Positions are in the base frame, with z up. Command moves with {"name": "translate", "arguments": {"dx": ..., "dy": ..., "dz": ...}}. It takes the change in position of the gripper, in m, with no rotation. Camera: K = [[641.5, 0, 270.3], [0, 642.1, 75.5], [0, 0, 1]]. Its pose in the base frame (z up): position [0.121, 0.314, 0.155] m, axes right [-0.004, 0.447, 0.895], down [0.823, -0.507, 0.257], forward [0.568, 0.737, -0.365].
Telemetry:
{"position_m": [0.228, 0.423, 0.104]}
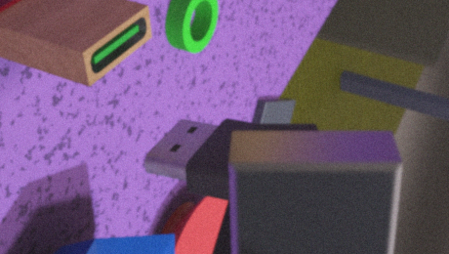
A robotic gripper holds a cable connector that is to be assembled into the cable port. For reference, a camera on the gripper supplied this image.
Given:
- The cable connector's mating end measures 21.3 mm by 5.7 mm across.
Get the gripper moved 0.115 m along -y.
{"name": "translate", "arguments": {"dx": 0.000, "dy": -0.115, "dz": 0.000}}
